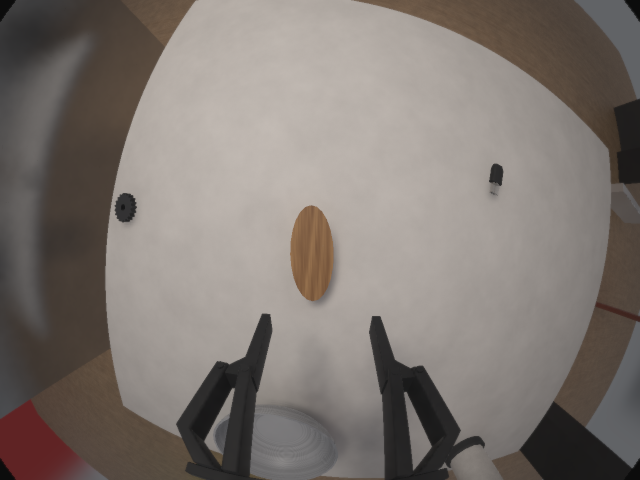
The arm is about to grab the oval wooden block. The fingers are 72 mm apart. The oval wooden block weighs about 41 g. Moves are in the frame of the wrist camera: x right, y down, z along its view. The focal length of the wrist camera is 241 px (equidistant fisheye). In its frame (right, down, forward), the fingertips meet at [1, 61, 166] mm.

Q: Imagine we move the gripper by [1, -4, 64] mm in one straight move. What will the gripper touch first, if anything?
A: Nothing

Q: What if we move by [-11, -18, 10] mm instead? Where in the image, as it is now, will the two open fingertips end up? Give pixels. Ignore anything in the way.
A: [258, 296] and [353, 299]

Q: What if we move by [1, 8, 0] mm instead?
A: [273, 333] and [370, 335]
